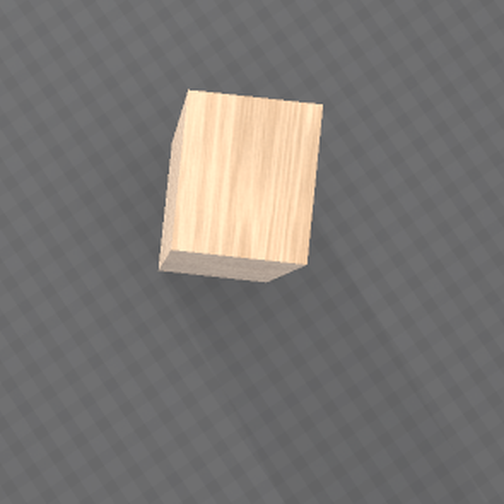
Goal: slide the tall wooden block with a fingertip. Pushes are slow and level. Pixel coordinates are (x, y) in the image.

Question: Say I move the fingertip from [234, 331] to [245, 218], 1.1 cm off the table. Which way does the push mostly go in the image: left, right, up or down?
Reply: up

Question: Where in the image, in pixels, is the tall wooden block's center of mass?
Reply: [231, 196]

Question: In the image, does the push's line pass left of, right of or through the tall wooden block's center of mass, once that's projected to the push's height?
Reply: Right of it

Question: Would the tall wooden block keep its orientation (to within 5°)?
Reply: No.
